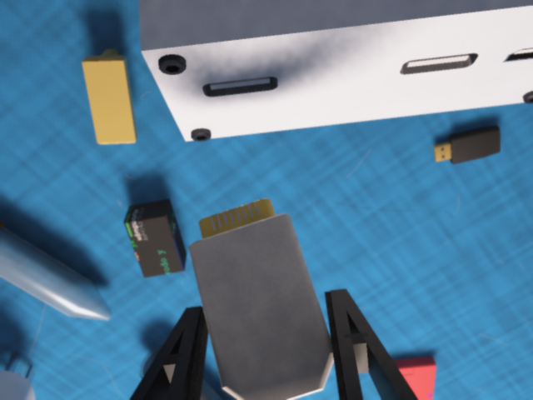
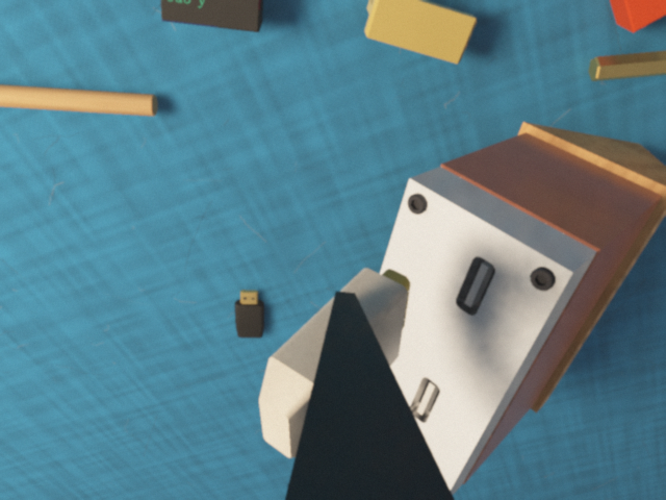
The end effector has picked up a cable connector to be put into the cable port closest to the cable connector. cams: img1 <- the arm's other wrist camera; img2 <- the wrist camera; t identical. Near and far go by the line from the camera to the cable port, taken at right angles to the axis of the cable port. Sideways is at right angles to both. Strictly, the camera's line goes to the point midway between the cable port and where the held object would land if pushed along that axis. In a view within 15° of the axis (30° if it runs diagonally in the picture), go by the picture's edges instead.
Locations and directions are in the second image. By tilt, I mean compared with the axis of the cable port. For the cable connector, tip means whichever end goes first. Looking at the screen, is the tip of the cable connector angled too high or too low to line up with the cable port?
Too high
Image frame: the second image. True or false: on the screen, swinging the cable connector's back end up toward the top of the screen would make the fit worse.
False
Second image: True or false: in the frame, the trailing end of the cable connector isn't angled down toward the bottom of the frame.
False
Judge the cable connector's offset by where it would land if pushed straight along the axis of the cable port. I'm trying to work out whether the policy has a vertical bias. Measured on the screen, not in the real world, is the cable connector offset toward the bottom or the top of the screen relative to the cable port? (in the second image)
Top
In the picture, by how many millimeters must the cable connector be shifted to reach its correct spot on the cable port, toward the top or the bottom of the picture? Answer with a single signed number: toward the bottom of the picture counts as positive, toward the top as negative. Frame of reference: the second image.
+8.6 mm
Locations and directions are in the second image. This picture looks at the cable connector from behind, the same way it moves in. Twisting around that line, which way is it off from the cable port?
Counterclockwise.
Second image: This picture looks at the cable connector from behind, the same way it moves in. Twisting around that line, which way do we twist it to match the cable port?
Clockwise.
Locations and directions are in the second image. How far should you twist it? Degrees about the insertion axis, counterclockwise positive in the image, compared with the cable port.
-5
